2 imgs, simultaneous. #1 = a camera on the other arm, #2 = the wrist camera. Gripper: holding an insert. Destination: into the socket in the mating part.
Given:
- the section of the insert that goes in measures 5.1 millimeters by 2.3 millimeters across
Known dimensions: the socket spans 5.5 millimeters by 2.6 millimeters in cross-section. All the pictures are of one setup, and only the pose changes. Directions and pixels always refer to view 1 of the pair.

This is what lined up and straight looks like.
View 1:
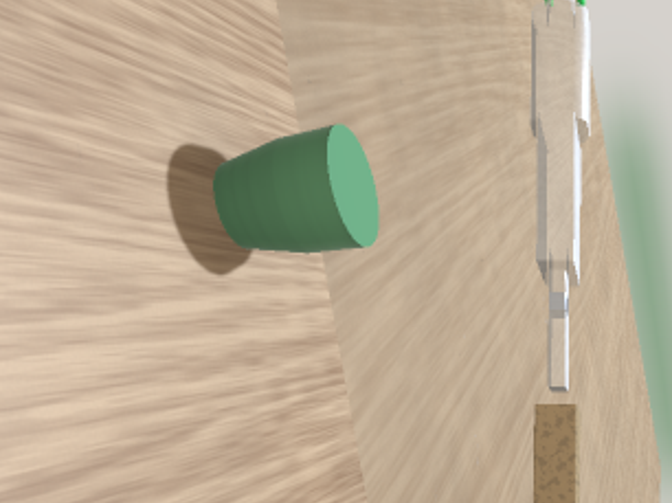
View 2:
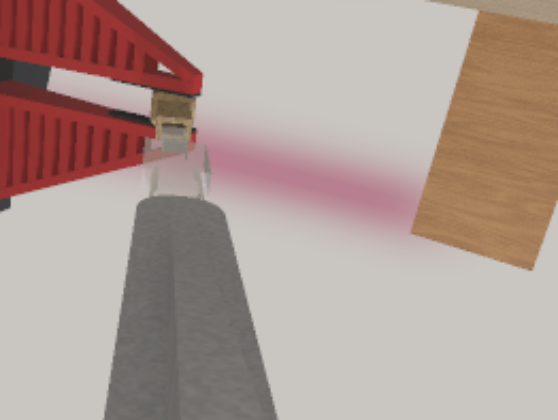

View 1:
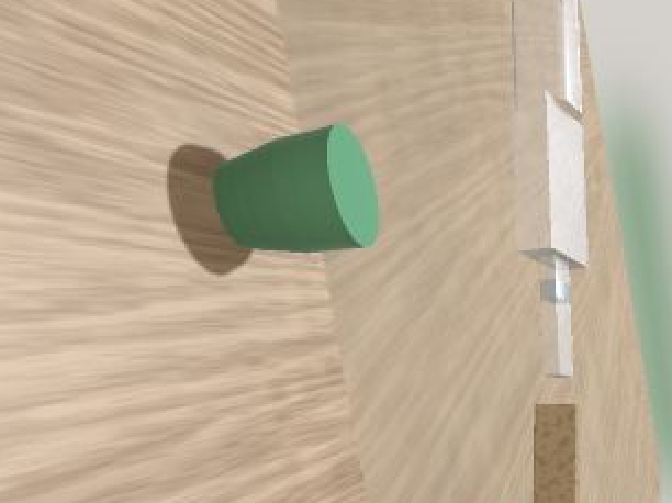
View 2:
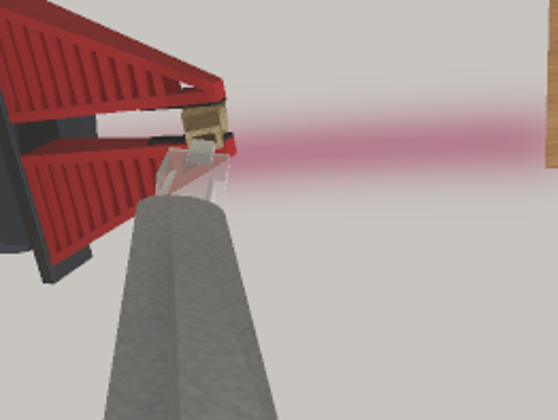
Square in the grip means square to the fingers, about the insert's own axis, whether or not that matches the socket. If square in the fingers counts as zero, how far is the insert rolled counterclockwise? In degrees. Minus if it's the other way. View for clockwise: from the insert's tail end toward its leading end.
0

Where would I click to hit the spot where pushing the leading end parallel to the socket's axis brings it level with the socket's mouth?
(558, 408)

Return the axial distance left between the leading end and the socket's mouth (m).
0.0042 m
